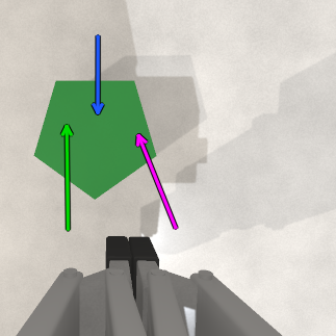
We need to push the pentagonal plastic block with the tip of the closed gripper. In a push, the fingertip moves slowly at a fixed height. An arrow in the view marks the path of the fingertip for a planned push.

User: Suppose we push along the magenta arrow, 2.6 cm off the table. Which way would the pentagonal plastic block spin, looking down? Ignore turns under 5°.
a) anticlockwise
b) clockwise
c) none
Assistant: a
